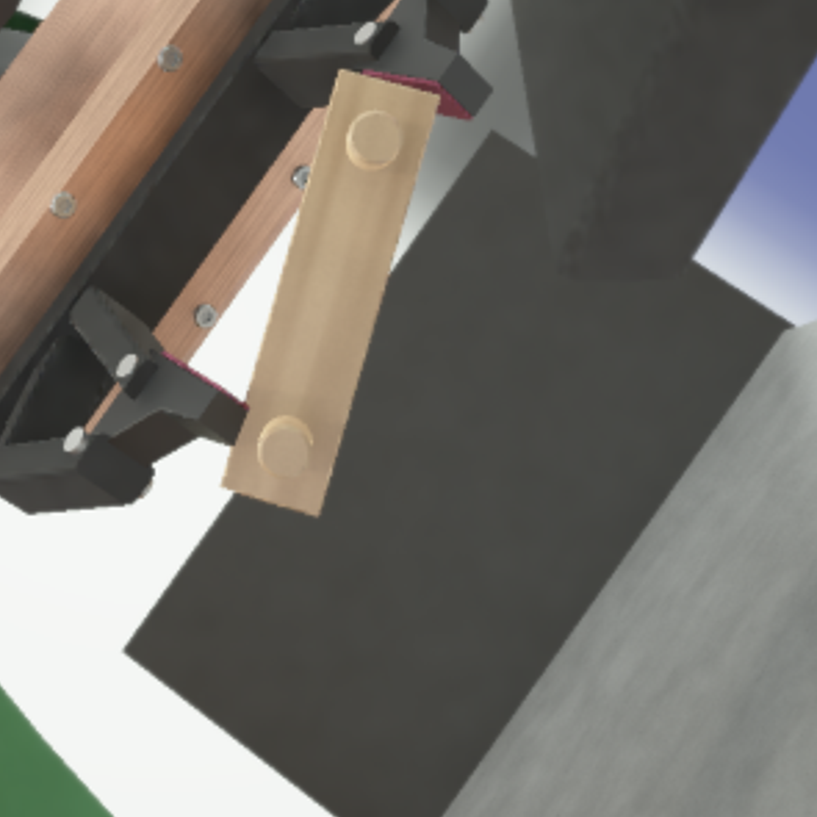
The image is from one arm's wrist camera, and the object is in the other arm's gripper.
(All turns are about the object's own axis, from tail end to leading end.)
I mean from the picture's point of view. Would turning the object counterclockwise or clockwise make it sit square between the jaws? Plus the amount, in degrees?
Clockwise, 19°
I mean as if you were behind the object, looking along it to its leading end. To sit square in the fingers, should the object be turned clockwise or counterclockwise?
Counterclockwise
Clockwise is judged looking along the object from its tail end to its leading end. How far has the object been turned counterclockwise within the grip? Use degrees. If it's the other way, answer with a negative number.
-19
